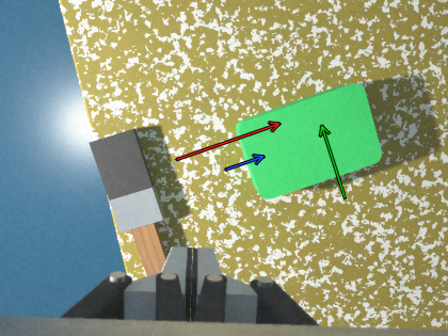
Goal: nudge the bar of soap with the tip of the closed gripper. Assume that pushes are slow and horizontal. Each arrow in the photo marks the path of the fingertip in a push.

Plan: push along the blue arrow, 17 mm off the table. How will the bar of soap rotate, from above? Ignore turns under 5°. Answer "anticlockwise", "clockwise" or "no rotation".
no rotation
